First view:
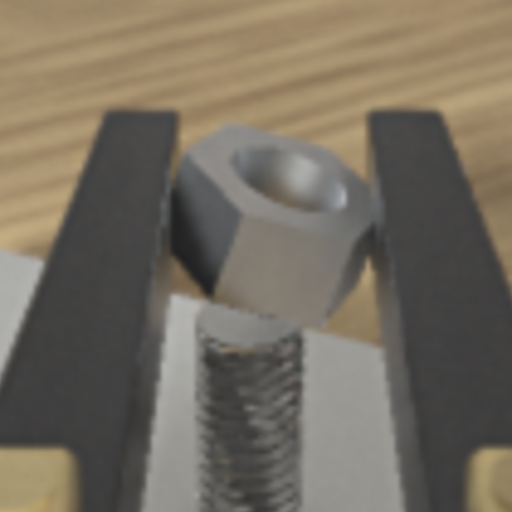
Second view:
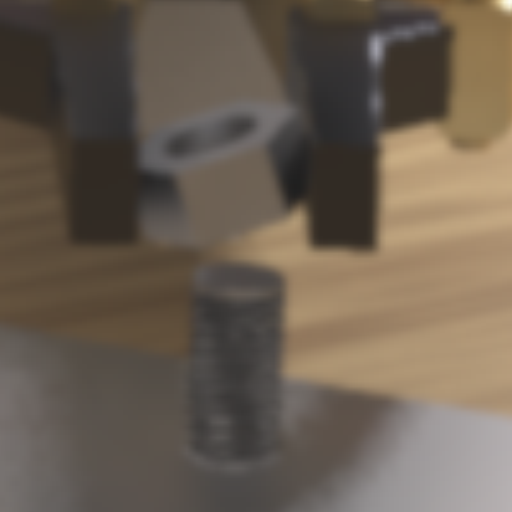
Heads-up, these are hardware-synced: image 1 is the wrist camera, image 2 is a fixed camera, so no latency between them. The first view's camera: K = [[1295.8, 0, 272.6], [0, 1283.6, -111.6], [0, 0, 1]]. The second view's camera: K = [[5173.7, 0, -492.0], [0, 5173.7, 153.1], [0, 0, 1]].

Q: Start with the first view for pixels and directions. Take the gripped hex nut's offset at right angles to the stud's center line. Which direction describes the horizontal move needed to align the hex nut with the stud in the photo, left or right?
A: Left
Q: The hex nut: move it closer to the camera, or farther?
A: Farther
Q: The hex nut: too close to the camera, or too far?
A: Too close
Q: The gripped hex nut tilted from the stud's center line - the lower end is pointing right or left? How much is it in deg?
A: left, 19°
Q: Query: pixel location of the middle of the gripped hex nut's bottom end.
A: (256, 263)
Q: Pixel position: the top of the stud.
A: (249, 316)
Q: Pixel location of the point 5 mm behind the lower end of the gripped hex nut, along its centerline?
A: (275, 213)
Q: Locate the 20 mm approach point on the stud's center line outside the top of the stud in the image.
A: (248, 107)
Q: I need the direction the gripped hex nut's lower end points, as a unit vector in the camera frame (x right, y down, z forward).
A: [-0.33, 0.92, 0.23]
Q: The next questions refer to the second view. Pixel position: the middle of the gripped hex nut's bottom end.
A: (234, 212)
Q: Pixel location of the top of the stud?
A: (239, 275)
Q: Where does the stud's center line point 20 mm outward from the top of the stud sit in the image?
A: (246, 87)
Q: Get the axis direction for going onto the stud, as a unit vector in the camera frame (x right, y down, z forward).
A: [0.01, 0.95, 0.31]
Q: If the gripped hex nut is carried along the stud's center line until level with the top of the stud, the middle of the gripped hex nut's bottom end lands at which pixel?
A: (232, 270)
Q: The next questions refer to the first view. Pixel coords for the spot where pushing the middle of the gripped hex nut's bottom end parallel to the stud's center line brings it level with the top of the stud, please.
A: (256, 327)
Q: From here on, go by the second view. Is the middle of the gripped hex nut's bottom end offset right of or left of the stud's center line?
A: left
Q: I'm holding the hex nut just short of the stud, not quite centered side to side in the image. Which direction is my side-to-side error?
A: Leftward.
